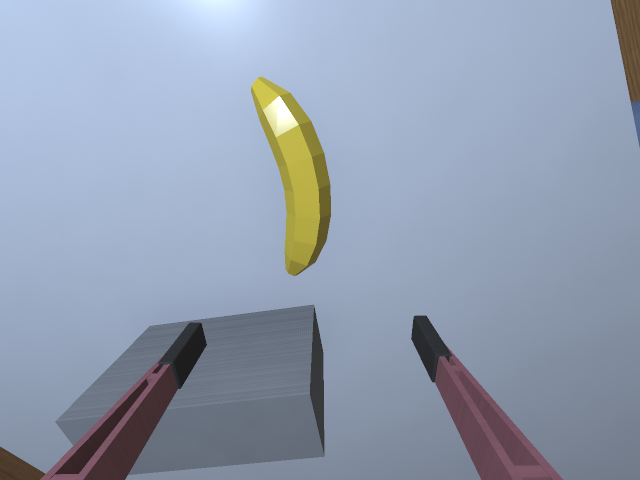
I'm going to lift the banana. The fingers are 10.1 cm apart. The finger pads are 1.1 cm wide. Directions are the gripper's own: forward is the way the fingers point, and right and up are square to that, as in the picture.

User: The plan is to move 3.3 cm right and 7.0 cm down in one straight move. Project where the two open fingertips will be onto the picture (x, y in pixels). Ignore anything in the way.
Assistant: (284, 428) and (459, 424)

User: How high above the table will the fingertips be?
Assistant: 7.6 cm

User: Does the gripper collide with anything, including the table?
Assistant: Yes.

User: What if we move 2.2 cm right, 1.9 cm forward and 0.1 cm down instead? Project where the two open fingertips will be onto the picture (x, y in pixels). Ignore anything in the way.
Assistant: (258, 310) and (438, 304)

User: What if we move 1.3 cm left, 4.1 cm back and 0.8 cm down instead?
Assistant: (116, 436) and (413, 430)

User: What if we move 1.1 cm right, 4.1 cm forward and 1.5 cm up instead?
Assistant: (246, 267) and (408, 261)

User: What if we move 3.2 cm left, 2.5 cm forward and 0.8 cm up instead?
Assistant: (167, 293) and (342, 287)
